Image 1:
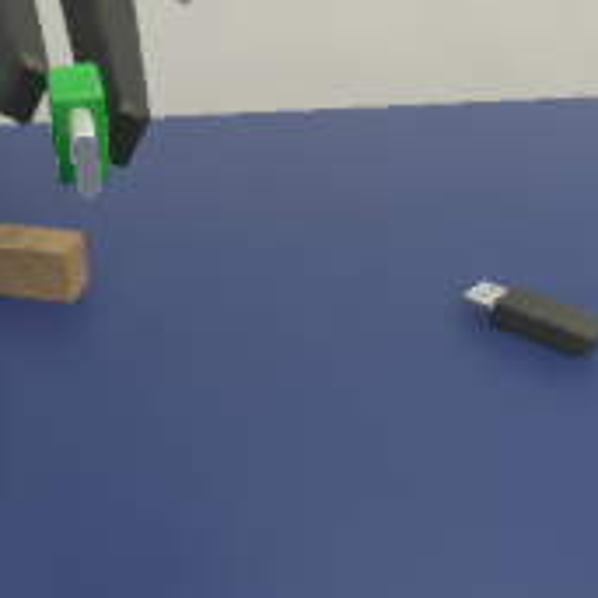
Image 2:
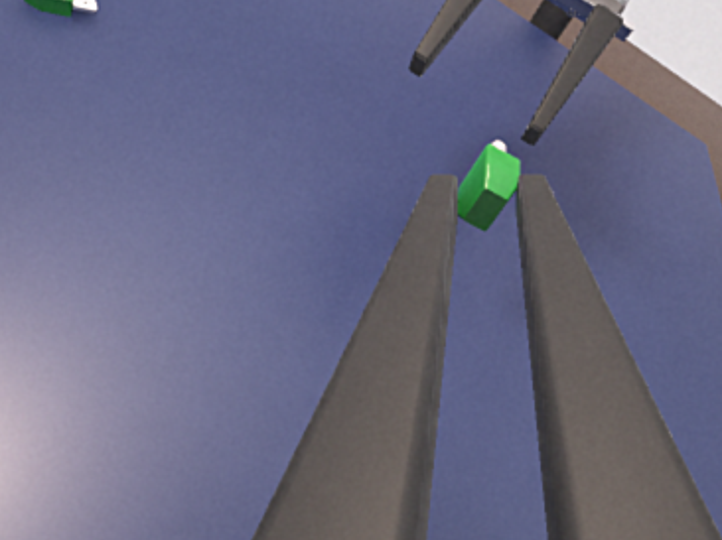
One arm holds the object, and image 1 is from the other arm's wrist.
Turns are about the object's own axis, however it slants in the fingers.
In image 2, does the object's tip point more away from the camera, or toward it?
away

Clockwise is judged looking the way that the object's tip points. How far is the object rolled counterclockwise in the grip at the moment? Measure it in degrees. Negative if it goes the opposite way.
-31

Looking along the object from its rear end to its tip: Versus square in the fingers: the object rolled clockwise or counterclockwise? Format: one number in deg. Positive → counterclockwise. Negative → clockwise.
-31

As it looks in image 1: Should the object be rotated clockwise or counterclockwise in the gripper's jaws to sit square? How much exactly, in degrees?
31° clockwise
